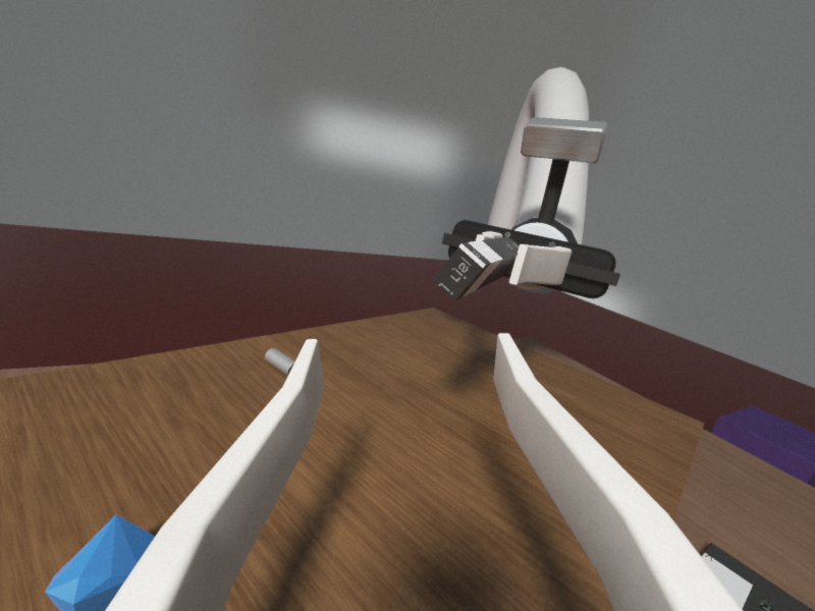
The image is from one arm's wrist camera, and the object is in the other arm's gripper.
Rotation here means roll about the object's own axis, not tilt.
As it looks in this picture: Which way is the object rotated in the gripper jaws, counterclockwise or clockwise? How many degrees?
27 deg clockwise
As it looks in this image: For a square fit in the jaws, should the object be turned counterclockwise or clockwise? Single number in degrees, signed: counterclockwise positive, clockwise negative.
27
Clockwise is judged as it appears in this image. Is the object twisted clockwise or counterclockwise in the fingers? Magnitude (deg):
27 deg clockwise
